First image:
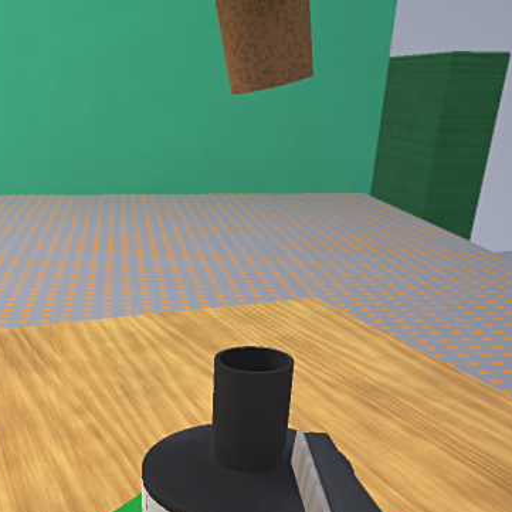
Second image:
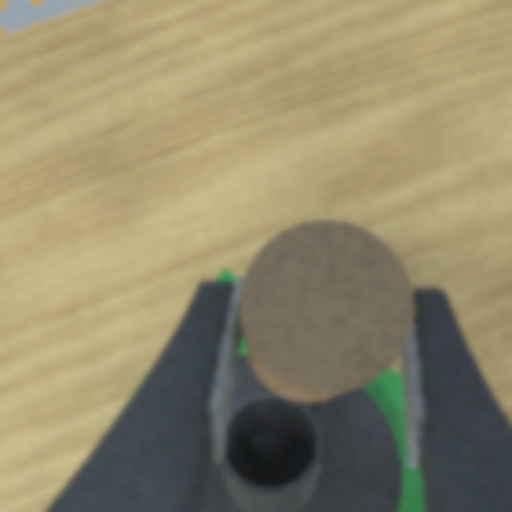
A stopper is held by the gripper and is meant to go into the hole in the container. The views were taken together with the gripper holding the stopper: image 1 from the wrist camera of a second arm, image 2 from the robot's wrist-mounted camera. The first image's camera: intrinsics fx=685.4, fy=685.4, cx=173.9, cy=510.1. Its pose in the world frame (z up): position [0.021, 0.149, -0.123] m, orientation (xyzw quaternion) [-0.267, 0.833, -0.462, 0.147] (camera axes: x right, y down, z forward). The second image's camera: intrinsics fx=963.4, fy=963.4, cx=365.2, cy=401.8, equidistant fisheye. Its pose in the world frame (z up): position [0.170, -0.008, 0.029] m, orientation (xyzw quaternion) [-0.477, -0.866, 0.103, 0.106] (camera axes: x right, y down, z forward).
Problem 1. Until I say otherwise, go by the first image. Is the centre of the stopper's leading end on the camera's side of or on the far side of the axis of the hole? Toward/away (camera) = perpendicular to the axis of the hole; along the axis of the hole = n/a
camera's side

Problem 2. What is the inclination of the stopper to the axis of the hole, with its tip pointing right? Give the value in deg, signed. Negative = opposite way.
+12

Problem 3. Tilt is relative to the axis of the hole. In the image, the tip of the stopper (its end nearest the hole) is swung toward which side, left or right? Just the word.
right

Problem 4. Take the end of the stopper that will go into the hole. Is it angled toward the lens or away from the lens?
Away from the lens

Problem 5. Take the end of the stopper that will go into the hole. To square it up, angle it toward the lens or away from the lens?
Toward the lens

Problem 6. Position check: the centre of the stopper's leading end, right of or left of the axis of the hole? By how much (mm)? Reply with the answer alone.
0.2 mm left
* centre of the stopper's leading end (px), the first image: (271, 84)
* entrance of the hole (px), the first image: (254, 359)
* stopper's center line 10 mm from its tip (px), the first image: (266, 38)
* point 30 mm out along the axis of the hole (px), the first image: (260, 263)
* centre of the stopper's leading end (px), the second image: (307, 339)
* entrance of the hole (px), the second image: (270, 442)
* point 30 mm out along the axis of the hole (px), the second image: (269, 409)
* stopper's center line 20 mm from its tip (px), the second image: (318, 320)
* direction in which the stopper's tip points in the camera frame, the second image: [-0.14, 0.07, 0.99]
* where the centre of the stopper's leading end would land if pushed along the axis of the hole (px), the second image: (298, 445)
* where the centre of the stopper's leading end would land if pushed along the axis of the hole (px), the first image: (253, 366)
